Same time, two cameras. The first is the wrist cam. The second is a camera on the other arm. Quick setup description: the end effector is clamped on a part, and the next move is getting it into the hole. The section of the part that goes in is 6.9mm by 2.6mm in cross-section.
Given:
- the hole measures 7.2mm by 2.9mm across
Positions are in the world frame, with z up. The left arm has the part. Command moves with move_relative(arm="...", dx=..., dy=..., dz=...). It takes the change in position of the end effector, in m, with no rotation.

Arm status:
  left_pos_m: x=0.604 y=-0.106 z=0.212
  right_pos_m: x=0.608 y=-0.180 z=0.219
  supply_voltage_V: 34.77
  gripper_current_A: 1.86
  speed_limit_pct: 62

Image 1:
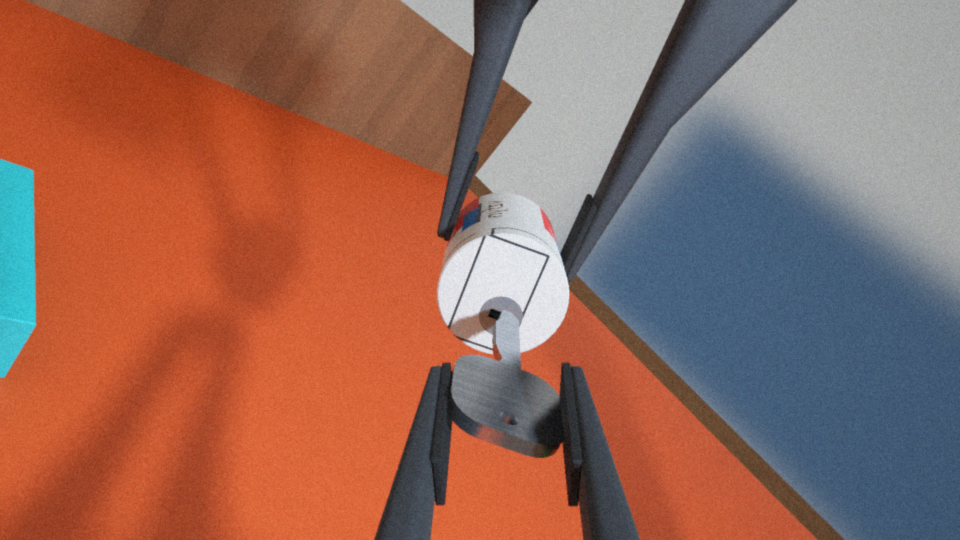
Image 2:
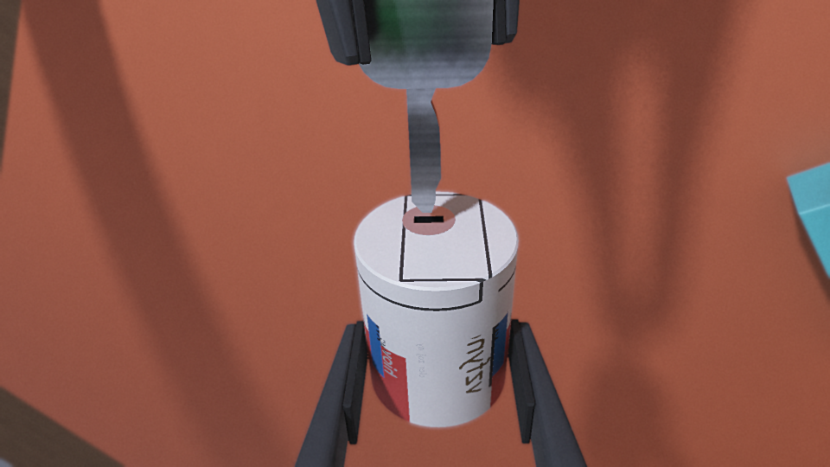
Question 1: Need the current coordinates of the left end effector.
x=0.604 y=-0.106 z=0.212
